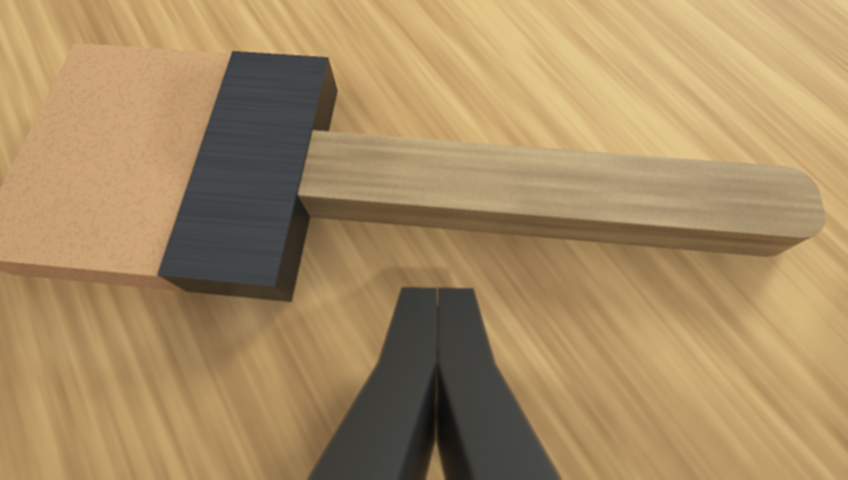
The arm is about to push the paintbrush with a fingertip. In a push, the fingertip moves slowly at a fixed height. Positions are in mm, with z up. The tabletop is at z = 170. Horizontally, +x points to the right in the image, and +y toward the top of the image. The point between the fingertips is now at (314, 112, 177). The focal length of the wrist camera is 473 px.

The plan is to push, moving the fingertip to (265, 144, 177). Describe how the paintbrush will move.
It slides, and turns clockwise by about 10° (seen from above).

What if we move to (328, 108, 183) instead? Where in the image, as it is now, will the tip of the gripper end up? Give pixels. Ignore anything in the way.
(509, 336)

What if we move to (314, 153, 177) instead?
(436, 161)

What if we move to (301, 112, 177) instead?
(377, 324)

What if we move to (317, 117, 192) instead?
(453, 278)
